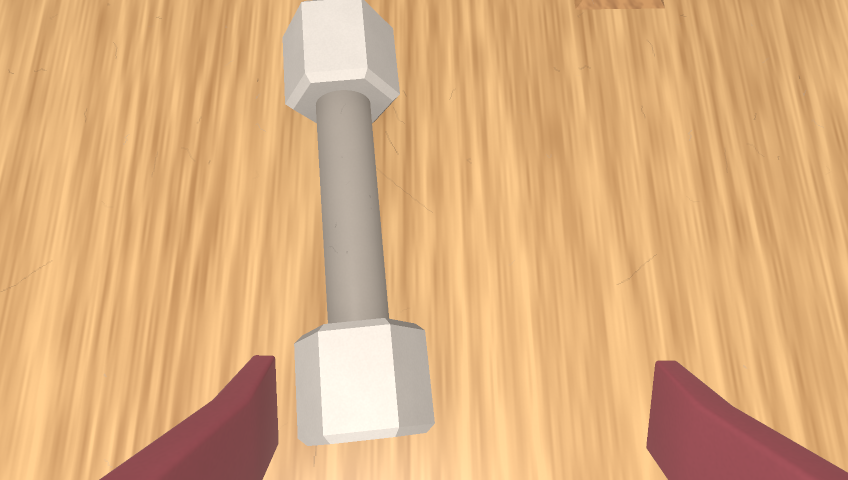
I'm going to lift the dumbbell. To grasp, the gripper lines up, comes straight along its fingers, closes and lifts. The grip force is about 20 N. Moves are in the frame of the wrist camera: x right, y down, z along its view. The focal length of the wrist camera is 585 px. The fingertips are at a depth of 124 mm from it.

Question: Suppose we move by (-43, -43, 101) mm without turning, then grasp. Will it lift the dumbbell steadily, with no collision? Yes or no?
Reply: No

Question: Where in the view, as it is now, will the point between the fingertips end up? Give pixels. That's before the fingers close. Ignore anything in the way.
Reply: (334, 217)

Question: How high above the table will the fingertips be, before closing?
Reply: 39 mm

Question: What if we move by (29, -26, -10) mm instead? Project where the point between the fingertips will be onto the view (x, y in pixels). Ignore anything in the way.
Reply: (615, 282)

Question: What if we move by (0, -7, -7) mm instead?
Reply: (466, 377)

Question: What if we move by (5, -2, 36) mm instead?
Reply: (475, 358)
